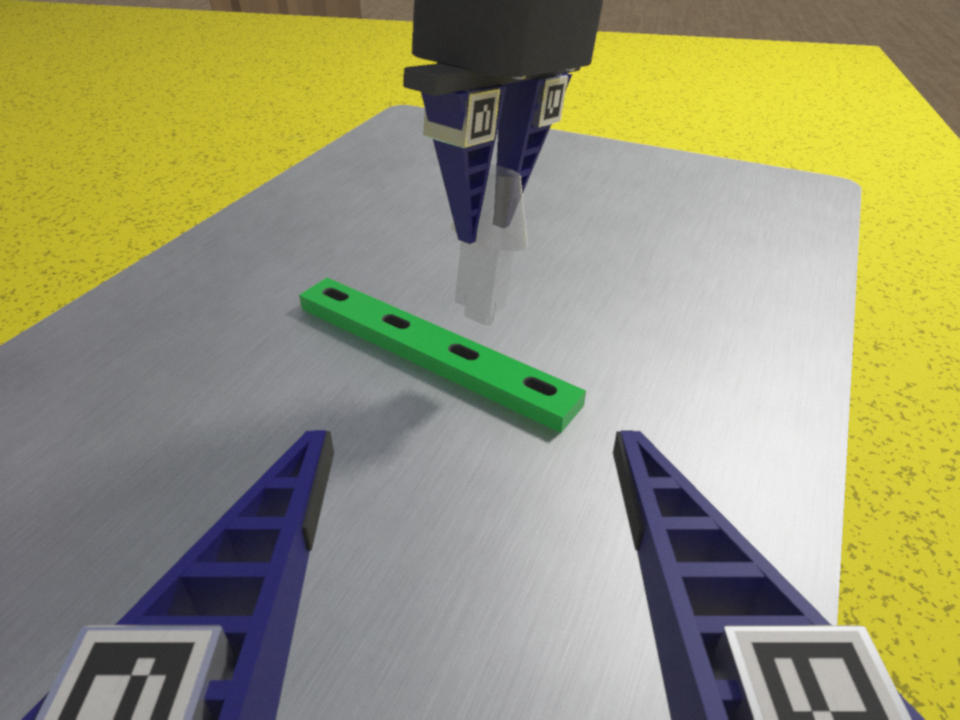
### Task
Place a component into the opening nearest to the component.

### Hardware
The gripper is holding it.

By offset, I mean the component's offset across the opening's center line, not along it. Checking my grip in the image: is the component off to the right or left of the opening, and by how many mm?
Right, 6.5 mm
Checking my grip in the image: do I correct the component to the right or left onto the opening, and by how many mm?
Left, 6.5 mm
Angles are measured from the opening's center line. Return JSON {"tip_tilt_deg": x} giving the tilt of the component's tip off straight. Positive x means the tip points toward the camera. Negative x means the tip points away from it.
{"tip_tilt_deg": 7.1}
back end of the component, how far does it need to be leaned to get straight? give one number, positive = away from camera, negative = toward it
-7.1°
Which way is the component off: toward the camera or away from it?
Toward the camera, 5.3 mm.
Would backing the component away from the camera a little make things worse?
No
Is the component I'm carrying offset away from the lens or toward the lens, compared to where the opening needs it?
It's offset toward the lens.
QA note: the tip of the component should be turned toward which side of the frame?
Right
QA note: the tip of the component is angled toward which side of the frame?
Left
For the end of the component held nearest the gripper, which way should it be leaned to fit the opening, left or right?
left
